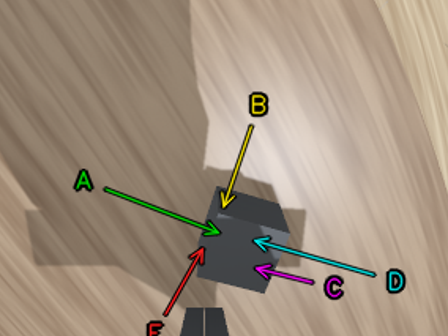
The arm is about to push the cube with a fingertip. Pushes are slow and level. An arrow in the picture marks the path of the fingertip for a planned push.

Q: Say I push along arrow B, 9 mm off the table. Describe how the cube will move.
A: It slides, and turns counterclockwise by about 20° (seen from above).
